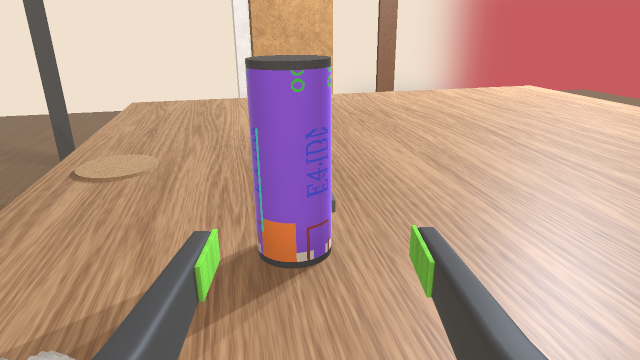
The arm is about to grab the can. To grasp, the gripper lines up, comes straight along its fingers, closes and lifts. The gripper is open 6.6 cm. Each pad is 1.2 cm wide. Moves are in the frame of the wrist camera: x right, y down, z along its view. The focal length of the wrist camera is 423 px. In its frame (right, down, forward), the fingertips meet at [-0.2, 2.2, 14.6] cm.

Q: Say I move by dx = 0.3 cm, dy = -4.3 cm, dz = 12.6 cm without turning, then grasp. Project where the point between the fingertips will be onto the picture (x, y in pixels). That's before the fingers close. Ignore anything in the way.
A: [321, 145]

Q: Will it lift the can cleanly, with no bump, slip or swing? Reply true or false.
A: false

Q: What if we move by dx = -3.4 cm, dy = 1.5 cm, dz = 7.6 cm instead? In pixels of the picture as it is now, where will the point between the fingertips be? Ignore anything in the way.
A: [252, 250]

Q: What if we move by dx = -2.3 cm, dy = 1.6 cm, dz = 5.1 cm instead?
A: [266, 260]

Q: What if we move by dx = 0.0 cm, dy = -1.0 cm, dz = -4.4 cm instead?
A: [312, 226]

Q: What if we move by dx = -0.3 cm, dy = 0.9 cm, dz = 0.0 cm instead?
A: [305, 269]
